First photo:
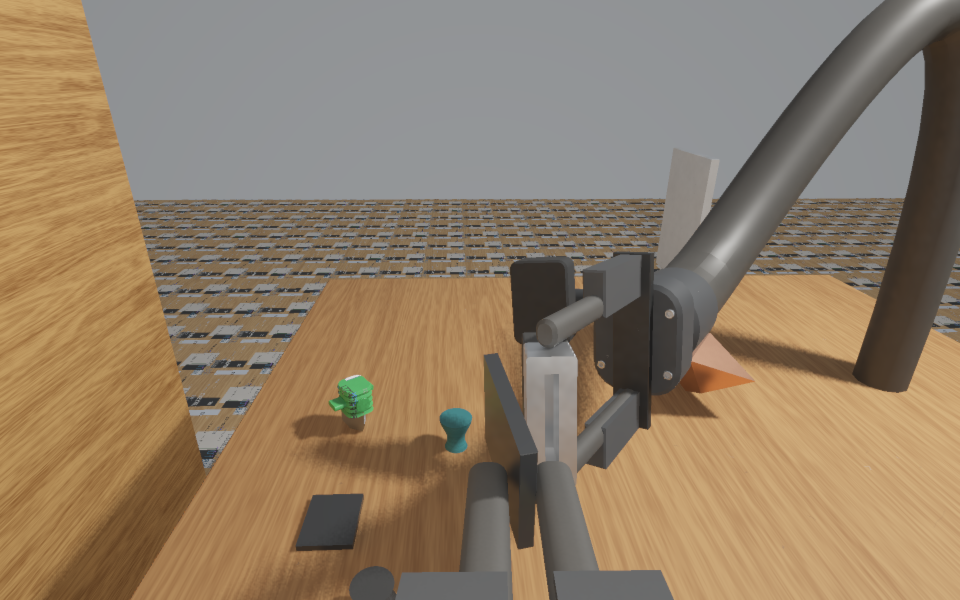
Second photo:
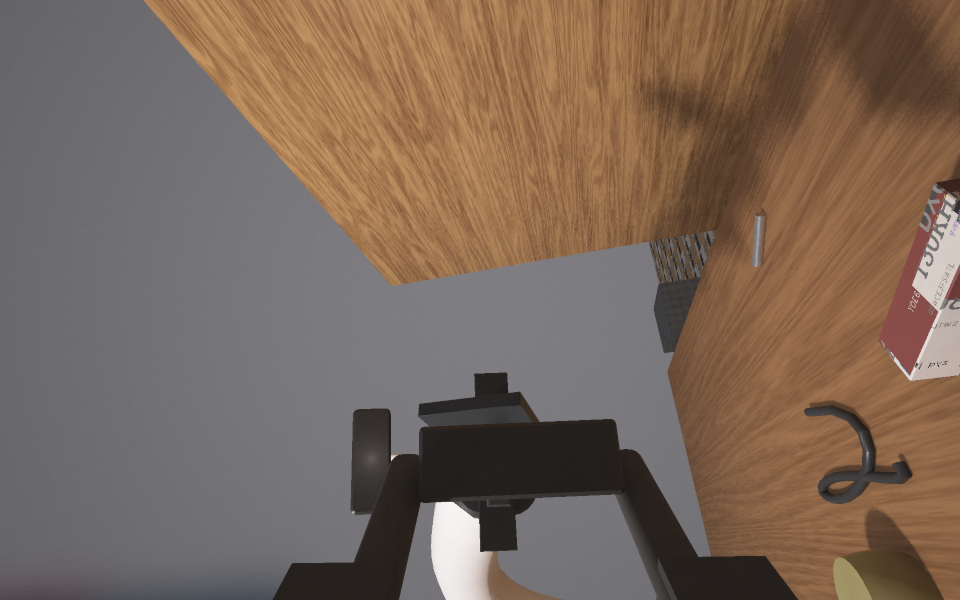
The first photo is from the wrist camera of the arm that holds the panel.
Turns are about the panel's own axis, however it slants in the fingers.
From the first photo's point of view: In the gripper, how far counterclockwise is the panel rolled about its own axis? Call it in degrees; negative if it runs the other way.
-1

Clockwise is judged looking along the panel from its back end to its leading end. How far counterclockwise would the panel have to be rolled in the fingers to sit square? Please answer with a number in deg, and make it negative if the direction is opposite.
+1

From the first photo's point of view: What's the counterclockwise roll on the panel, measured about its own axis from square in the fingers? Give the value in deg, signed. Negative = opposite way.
-1

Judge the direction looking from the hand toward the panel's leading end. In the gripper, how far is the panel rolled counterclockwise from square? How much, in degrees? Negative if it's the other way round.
-1
